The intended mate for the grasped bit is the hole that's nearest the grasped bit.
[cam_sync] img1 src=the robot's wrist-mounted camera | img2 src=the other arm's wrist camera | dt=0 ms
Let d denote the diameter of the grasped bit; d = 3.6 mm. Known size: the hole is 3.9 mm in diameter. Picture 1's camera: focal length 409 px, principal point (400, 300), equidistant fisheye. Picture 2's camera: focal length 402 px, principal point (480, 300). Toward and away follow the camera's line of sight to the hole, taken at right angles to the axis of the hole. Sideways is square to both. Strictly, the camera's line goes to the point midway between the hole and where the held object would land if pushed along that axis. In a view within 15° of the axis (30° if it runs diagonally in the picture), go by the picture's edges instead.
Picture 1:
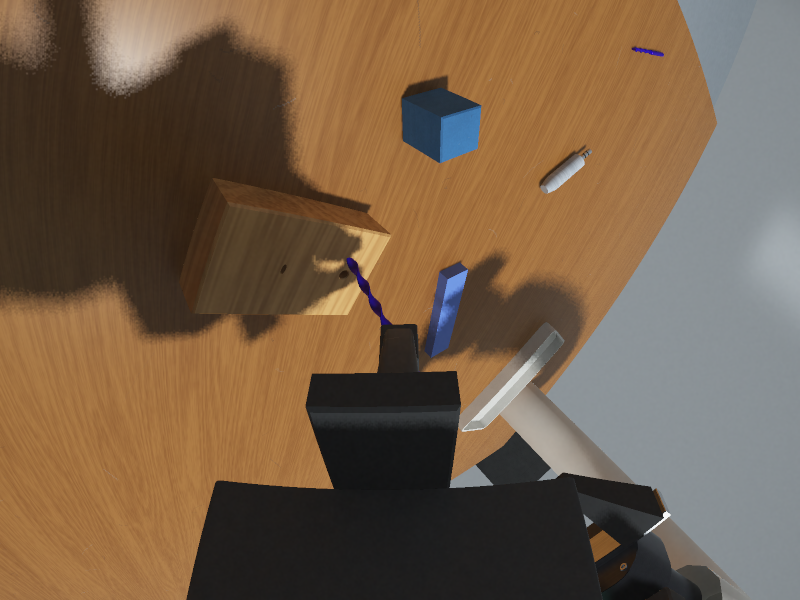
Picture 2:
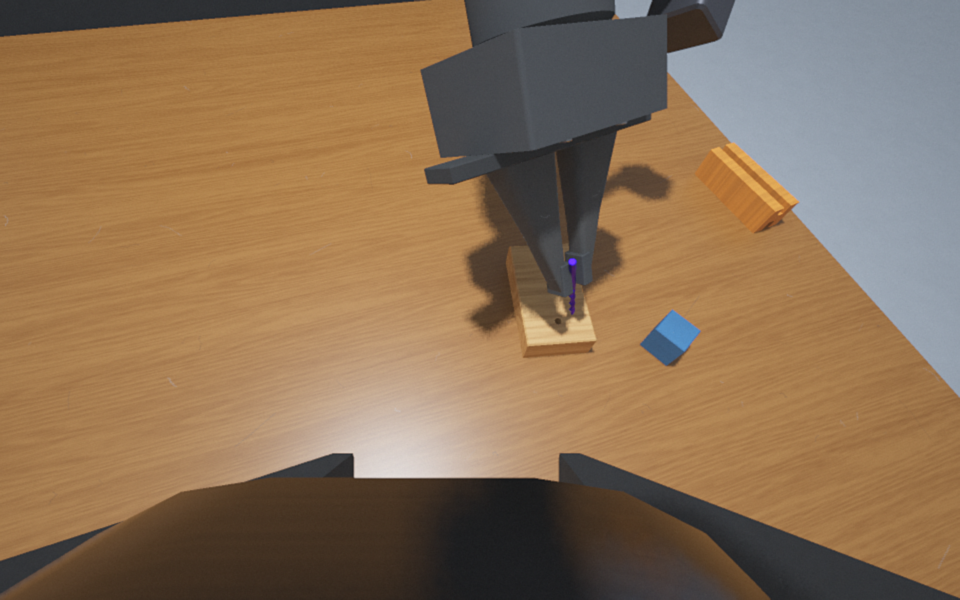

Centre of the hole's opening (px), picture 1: (344, 275)
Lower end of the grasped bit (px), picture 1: (349, 259)
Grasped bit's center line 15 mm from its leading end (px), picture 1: (367, 291)
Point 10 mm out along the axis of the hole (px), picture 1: (357, 290)
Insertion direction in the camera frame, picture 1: [-0.59, -0.61, 0.53]
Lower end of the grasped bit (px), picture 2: (571, 312)
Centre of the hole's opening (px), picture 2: (558, 320)
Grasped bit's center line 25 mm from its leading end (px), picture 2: (572, 293)
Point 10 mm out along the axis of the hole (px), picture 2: (562, 312)
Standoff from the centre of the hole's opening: 2.4 mm
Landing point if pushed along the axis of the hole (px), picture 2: (570, 314)
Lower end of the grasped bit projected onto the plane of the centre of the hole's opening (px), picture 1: (346, 255)
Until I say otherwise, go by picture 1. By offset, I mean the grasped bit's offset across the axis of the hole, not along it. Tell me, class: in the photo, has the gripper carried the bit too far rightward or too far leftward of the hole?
It has carried it too far rightward.
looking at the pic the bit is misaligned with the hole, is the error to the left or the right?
to the right
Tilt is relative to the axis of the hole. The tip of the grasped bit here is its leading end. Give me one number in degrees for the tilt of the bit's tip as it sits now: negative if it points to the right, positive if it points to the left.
-12°
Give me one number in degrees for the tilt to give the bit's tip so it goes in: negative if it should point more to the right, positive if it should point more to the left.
+12°
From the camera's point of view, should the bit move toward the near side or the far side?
Toward the far side.
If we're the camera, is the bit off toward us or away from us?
toward us
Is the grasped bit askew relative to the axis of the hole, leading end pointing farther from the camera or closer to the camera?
Closer
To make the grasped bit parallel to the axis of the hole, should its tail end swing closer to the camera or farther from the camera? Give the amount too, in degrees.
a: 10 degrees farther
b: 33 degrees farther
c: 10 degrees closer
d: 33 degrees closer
c
